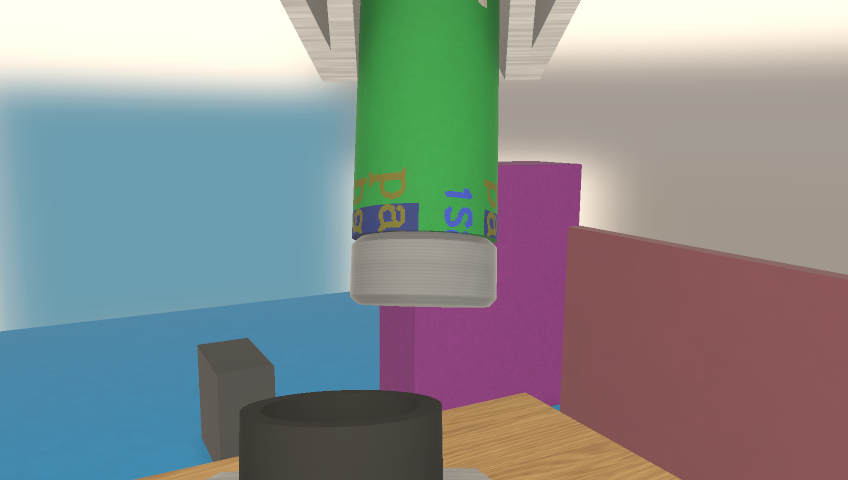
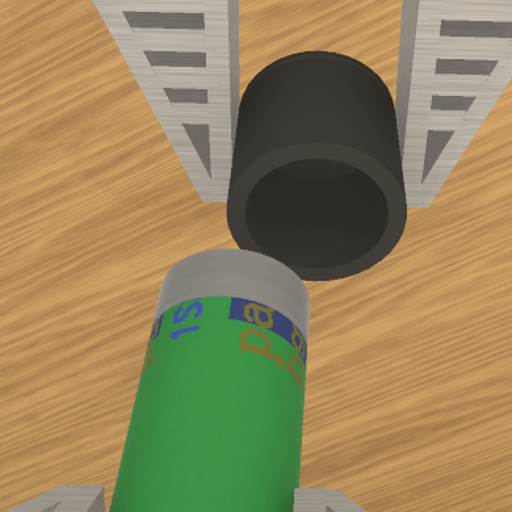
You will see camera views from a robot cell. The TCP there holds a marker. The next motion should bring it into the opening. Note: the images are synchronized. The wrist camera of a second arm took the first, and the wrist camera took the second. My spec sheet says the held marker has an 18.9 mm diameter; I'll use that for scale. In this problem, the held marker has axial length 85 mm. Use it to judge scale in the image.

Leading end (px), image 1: (423, 305)
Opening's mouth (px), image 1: (342, 405)
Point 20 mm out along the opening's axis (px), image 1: (341, 243)
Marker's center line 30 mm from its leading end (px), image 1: (428, 81)
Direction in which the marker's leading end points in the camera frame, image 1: [-0.02, 0.99, -0.12]
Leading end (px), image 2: (236, 295)
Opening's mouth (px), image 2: (316, 216)
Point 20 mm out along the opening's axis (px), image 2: (316, 326)
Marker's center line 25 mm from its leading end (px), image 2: (210, 472)
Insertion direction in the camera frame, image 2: [0.01, -0.63, 0.78]
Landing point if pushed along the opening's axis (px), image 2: (242, 232)
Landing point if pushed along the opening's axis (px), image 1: (424, 399)
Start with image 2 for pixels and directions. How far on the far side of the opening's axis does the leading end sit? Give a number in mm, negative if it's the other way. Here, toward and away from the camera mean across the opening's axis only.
3.6
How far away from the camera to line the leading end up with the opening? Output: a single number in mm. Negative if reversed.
-3.6
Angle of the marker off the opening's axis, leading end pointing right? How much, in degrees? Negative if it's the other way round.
2
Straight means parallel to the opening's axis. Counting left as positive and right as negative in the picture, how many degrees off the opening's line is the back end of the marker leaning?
2°
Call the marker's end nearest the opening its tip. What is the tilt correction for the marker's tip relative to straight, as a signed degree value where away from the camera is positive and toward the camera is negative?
+3°
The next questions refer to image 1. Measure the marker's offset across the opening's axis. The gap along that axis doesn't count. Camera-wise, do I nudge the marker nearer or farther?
nearer
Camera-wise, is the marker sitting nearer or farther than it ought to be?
farther
